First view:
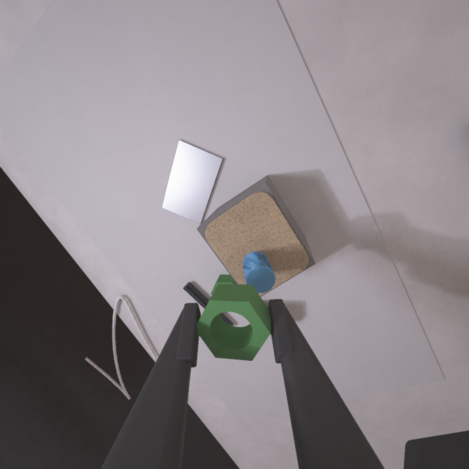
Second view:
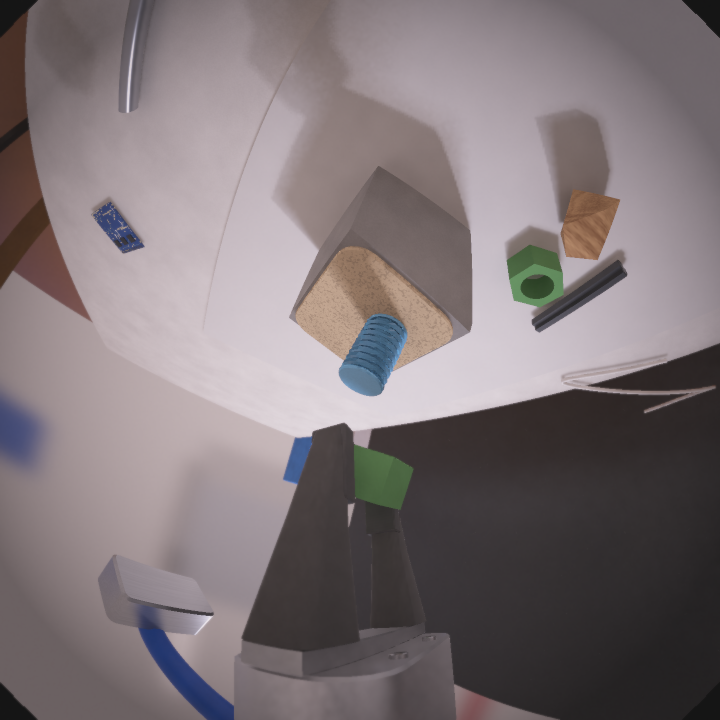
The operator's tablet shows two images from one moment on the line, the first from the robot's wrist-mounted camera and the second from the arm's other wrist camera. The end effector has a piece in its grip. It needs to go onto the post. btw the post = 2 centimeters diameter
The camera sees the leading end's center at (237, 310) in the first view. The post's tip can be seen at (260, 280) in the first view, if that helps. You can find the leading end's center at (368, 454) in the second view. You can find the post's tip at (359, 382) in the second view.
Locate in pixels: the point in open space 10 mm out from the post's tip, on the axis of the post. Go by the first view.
(263, 287)
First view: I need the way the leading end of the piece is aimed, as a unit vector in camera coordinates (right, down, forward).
[0.18, -0.24, 0.96]
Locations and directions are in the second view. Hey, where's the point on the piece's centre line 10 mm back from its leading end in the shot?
(359, 478)
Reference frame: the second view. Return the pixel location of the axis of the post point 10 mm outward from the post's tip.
(348, 403)
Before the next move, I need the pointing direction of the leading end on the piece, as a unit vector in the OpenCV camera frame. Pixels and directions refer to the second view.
[0.33, -0.86, 0.39]
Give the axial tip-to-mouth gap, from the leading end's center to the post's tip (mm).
22
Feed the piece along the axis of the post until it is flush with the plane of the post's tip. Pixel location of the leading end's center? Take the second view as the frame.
(389, 408)
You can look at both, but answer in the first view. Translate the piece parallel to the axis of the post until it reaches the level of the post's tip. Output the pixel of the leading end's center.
(236, 291)
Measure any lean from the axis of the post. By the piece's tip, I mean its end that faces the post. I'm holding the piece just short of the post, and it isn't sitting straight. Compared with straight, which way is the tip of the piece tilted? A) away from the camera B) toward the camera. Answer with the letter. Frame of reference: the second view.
B
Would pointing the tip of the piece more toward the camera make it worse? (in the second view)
Yes
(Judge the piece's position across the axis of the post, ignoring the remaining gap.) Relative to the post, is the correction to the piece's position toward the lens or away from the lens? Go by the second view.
Toward the lens
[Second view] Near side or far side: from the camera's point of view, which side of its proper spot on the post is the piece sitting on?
Far side
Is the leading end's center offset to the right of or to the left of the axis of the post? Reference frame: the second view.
Right
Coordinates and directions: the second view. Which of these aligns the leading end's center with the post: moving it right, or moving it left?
Left
